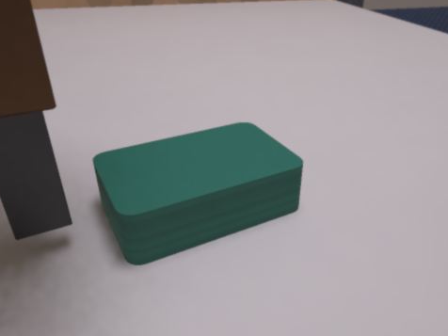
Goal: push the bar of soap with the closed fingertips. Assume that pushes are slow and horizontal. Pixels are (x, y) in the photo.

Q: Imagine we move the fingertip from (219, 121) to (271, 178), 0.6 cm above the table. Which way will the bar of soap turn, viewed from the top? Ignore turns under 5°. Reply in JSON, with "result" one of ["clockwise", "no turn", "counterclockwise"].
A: {"result": "clockwise"}
